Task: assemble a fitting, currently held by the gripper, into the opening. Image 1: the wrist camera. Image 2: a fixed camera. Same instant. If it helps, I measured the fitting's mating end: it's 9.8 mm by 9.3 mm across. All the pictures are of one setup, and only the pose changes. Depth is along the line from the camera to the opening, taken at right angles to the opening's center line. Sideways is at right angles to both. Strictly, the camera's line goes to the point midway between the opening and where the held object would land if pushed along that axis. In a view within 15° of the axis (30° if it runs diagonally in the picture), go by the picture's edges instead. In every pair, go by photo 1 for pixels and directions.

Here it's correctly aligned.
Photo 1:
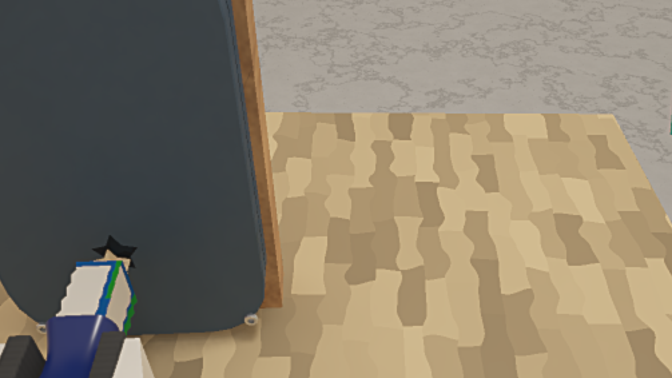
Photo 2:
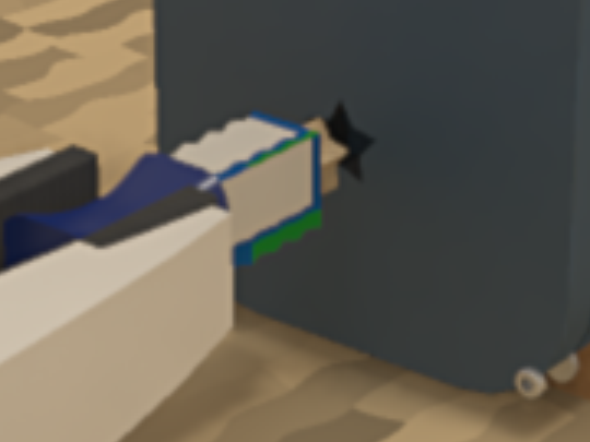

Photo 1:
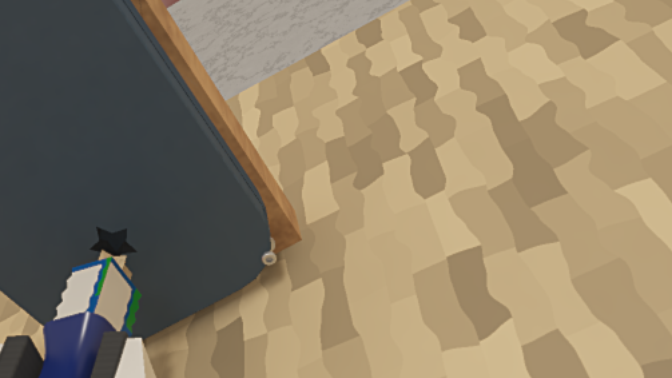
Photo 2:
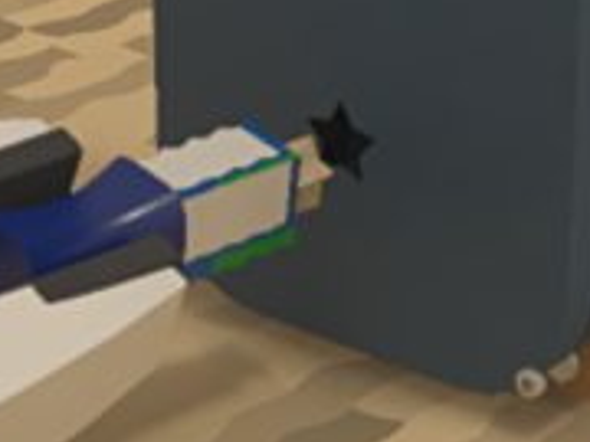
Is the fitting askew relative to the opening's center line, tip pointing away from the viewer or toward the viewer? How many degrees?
Toward, 6°
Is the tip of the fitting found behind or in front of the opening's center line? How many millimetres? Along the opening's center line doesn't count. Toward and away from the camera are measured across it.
Behind, 2.6 mm
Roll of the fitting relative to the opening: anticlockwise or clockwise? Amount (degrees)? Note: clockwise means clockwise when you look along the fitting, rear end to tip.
Clockwise, 8°
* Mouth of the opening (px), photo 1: (113, 244)
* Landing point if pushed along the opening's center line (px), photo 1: (114, 253)

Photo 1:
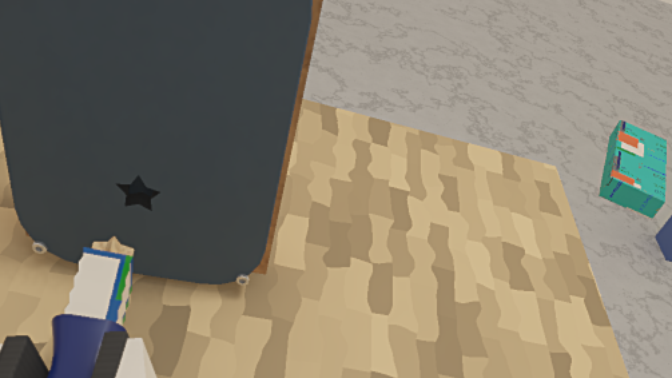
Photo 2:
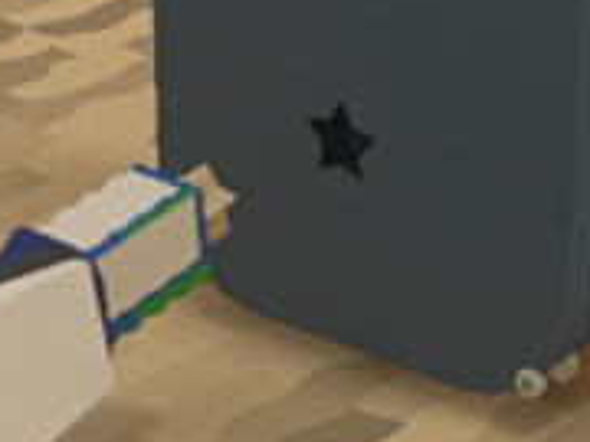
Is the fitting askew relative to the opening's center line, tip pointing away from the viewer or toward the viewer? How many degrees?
Toward, 7°
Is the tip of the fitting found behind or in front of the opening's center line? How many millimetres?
In front, 0.1 mm
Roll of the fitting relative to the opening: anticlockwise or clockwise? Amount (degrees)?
Clockwise, 2°
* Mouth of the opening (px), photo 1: (138, 194)
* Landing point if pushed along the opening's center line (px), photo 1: (132, 191)
